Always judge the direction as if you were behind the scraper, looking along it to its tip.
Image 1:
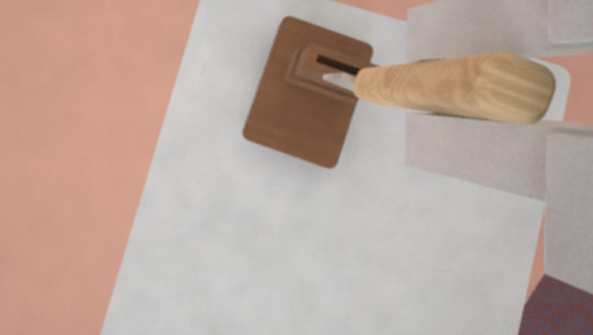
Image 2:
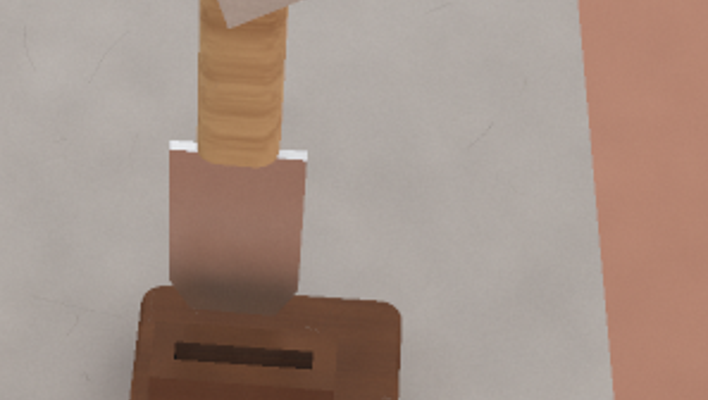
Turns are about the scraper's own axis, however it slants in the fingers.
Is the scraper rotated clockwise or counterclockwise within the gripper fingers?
Clockwise
